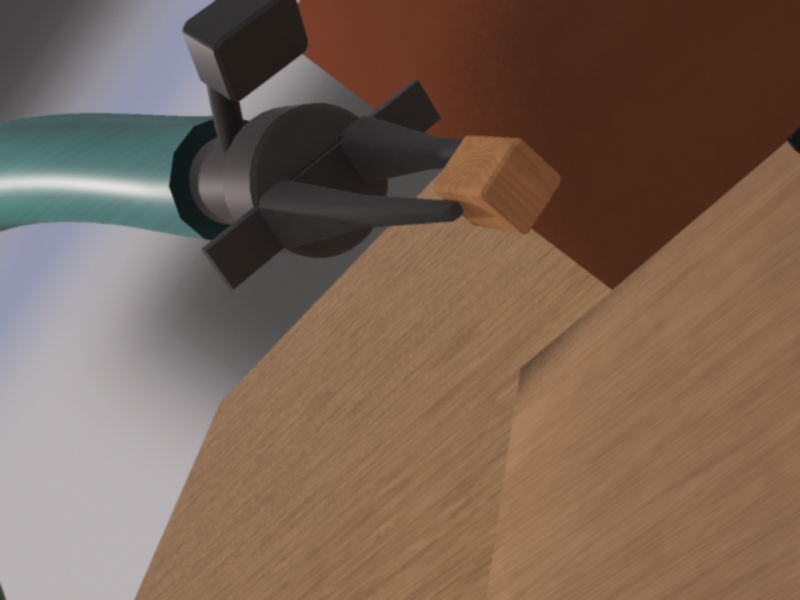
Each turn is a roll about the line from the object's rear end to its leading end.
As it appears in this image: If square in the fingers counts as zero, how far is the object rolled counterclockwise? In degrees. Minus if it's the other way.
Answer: 18
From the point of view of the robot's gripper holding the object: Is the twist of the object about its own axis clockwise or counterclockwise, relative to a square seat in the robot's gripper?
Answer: Clockwise
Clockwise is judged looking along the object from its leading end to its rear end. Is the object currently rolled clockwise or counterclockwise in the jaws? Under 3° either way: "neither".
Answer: Counterclockwise
